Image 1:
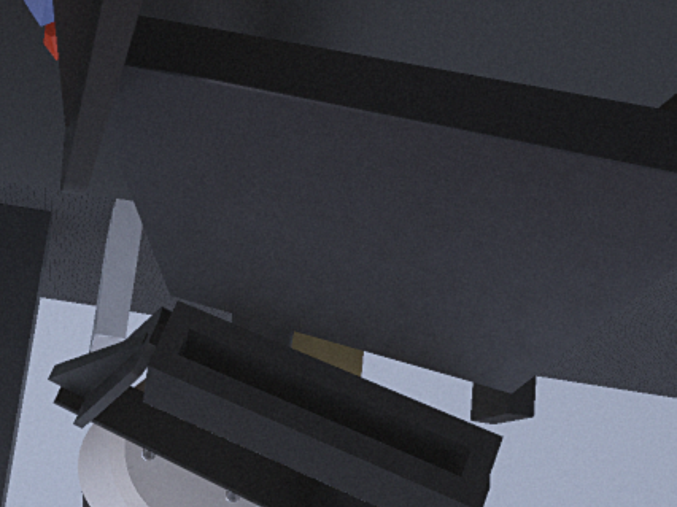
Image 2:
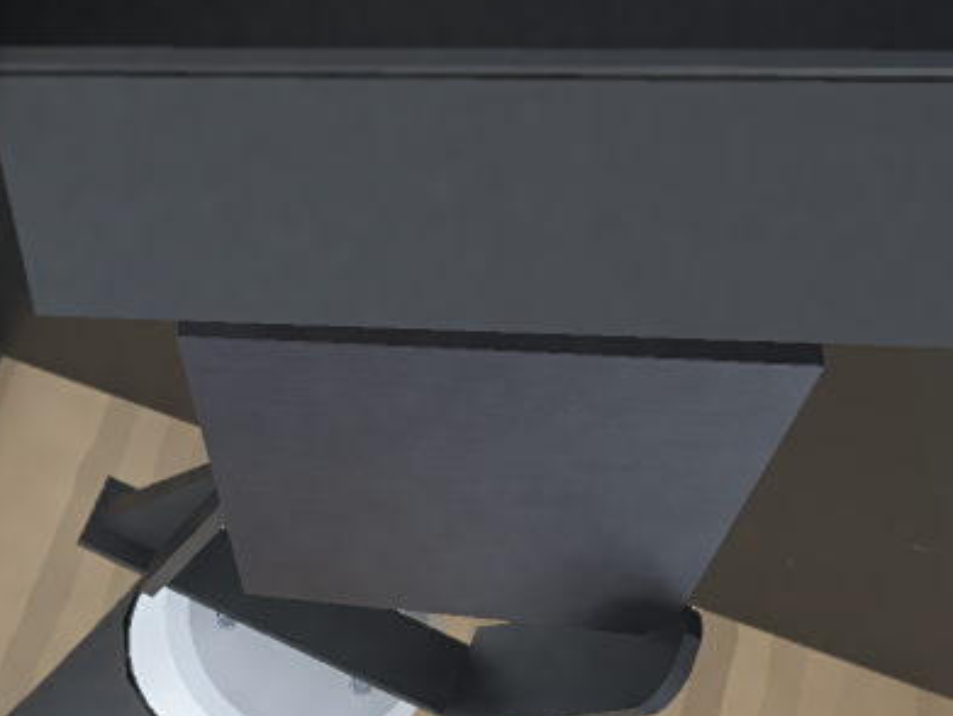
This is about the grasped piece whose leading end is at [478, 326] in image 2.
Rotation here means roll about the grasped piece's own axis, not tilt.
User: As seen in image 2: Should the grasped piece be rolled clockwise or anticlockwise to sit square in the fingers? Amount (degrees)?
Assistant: Clockwise, 15 deg

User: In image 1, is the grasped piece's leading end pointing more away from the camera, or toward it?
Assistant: Away

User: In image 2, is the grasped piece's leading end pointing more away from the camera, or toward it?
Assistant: Toward

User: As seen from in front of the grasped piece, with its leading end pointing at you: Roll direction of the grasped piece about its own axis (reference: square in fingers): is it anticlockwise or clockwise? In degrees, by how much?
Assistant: Anticlockwise, 15 deg
